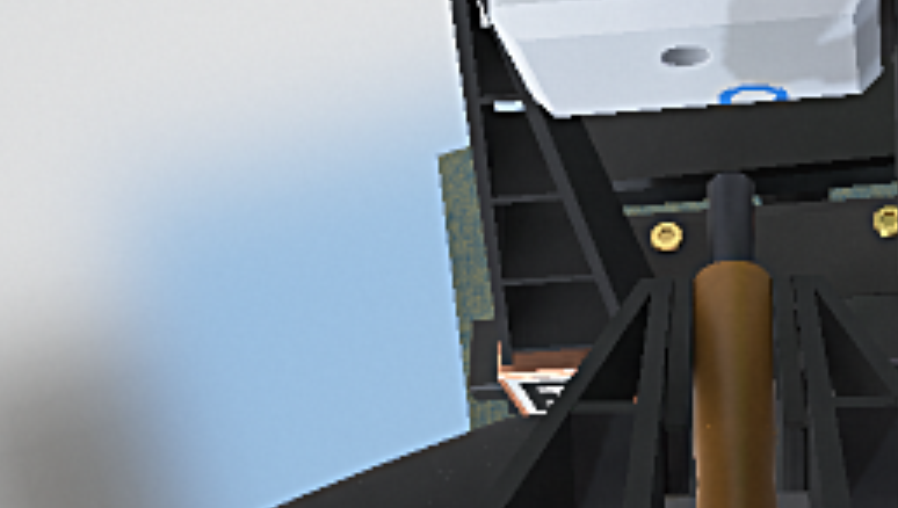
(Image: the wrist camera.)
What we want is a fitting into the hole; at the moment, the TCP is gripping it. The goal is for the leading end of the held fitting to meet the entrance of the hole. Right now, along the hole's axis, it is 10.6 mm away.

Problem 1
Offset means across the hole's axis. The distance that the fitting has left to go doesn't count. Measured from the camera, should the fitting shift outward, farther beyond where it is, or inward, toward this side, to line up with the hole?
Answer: Inward
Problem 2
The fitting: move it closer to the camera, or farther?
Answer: Closer
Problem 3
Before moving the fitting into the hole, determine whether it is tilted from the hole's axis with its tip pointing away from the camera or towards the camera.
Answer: away
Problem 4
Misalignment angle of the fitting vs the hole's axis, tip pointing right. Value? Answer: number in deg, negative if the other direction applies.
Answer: 1
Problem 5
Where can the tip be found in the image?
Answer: (730, 186)
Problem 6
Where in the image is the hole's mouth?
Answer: (686, 57)
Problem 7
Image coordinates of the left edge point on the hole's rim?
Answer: (661, 58)
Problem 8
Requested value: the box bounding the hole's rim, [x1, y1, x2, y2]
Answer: [661, 47, 711, 68]
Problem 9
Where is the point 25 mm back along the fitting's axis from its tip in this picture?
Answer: (735, 438)
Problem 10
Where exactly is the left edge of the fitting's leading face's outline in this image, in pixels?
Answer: (707, 186)
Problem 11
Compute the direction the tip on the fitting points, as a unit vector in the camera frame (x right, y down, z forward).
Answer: [-0.03, -0.75, 0.67]
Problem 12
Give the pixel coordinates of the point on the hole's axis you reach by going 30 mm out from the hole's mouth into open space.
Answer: (697, 403)
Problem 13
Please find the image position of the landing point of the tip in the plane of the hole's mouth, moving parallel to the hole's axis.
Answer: (726, 72)
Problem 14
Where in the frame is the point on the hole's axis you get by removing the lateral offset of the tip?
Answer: (690, 173)
